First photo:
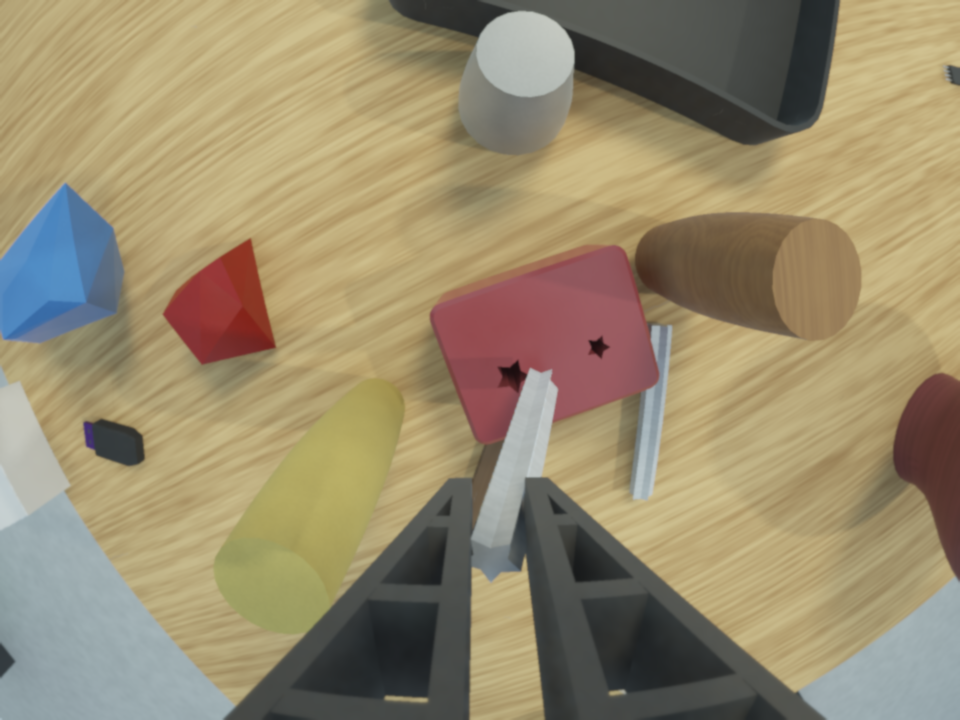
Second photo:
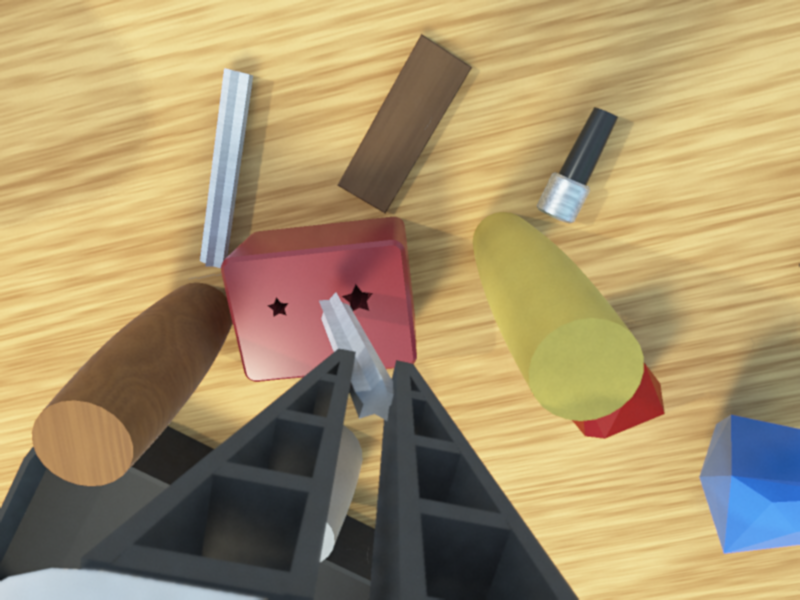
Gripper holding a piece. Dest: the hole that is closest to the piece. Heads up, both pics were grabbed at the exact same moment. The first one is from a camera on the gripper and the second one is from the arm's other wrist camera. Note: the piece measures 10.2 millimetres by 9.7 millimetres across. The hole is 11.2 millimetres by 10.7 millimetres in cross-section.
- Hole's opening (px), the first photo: (512, 376)
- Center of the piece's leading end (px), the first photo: (540, 382)
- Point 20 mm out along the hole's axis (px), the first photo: (517, 396)
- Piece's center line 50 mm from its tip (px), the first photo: (514, 478)
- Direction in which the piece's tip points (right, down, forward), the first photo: [0.21, -0.35, 0.91]
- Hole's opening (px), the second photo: (357, 299)
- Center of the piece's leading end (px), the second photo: (333, 307)
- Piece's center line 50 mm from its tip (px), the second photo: (358, 360)
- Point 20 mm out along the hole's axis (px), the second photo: (353, 321)
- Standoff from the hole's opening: 10.0 mm
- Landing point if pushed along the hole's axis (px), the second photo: (336, 297)
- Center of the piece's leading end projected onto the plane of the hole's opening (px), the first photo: (536, 373)

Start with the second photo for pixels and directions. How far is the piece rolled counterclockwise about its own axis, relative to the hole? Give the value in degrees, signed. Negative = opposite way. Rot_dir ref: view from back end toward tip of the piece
-19

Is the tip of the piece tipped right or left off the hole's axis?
Left

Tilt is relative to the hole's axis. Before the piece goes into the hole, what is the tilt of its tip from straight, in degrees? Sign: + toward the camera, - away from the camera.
-8°
